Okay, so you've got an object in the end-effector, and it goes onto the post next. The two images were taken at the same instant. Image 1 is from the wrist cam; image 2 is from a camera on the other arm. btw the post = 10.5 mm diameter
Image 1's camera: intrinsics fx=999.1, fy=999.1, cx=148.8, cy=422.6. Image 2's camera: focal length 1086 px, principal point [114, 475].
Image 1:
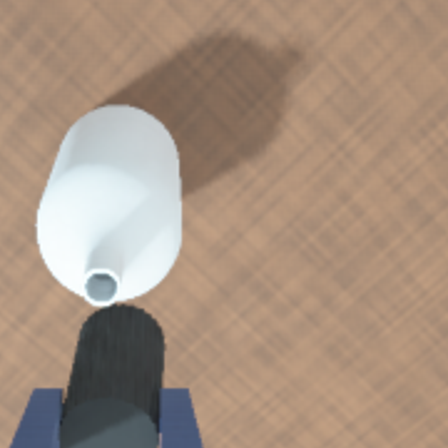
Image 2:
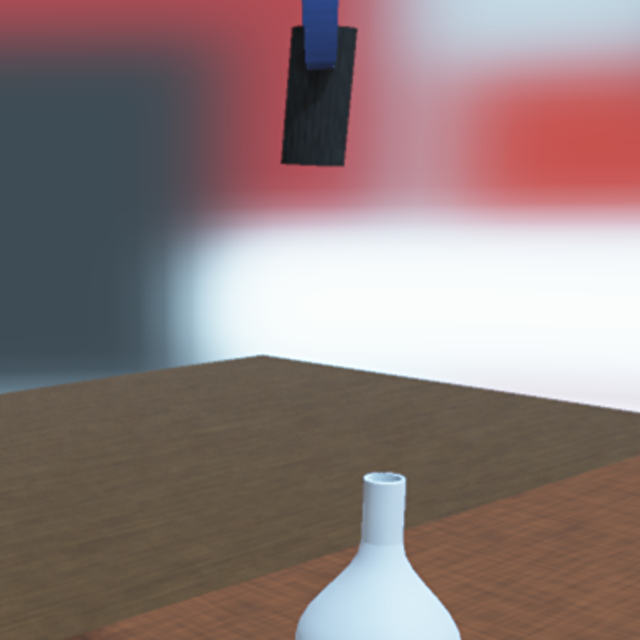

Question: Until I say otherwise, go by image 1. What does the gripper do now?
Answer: Tilt the object's rear end 3.7° nearer to the camera, pivoting on its leading end. Move the object 5.8 mm to the left and 21.5 mm further from the camera. Then guide it straight on.
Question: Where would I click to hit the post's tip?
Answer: [101, 287]
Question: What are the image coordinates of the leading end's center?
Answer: [121, 342]
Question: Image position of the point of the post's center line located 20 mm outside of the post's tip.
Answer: [96, 318]
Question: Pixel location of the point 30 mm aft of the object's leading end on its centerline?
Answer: [109, 433]
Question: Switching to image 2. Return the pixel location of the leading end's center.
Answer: [312, 165]
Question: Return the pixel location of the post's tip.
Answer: [384, 478]
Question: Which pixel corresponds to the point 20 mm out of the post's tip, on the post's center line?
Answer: [388, 402]
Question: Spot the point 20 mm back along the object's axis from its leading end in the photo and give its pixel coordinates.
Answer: [319, 80]
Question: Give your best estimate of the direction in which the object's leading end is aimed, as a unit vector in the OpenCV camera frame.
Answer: [-0.04, 0.95, 0.30]
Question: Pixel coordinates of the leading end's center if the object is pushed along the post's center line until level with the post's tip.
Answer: [303, 468]
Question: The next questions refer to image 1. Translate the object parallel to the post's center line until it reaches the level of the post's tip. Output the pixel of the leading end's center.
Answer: [133, 210]
